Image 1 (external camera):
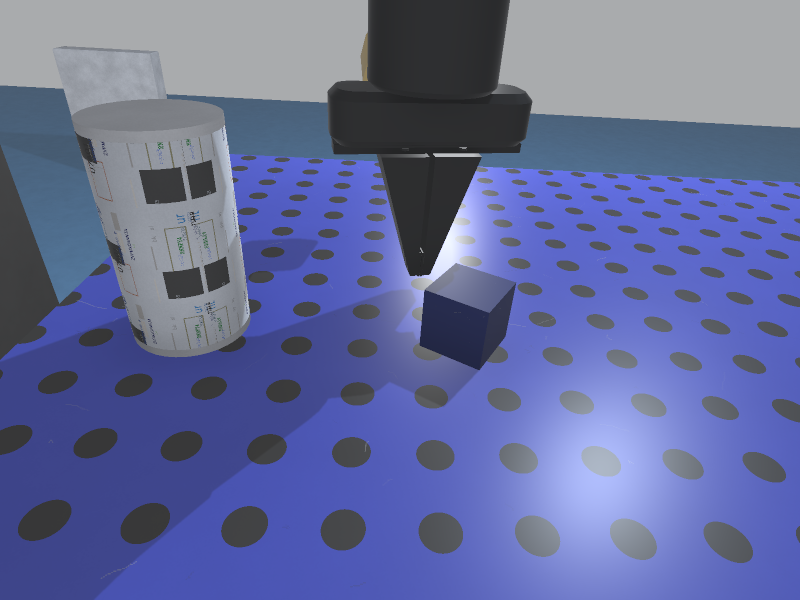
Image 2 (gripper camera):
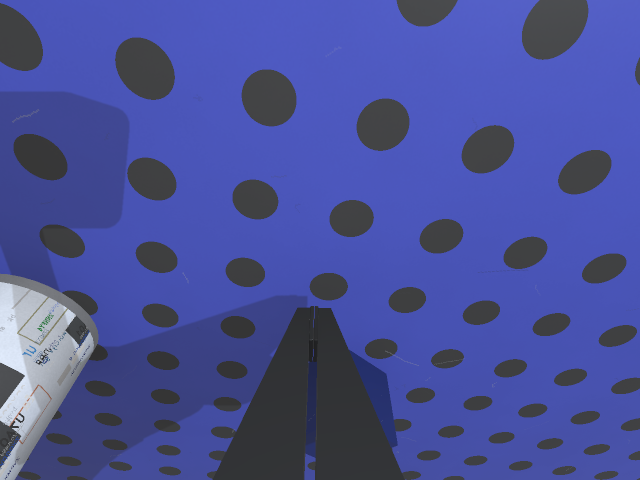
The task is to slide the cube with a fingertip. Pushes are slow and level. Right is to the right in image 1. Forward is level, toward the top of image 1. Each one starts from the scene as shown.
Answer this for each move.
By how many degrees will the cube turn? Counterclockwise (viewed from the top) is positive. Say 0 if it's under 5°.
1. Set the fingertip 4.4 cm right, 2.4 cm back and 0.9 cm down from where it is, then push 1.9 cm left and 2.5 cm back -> 43
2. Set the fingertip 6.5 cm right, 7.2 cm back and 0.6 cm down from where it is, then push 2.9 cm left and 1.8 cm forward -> 35
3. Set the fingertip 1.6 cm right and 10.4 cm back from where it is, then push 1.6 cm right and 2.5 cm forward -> 31
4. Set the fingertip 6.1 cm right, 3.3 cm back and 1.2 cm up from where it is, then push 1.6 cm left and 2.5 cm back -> -32
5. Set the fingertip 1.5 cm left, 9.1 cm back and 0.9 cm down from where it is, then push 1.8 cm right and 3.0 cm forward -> -34
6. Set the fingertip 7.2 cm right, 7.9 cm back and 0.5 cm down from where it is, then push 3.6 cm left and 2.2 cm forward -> 25
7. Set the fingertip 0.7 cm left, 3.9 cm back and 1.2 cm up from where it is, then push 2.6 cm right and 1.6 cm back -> 0
